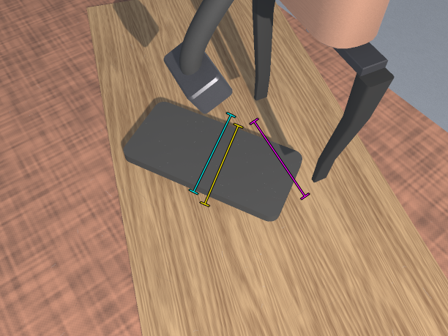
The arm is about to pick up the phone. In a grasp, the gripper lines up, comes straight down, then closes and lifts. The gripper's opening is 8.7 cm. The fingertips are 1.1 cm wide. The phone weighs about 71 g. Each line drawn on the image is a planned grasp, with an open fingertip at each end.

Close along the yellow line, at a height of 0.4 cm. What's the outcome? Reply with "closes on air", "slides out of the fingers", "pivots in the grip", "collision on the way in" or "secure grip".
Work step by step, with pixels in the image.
Open fingertips: (204, 204) and (238, 125)
Way in: clear.
The fingers overlap it by 0.5 cm from their tips.
Width at the pads: 7.0 cm
Once gripped, the pads press on it about 5° from head-on.
Weight: about 71 g
Center of mass: (212, 156), 1.1 cm horizontally from the middle of where it's gripped
The pads can hold that.
Answer: secure grip
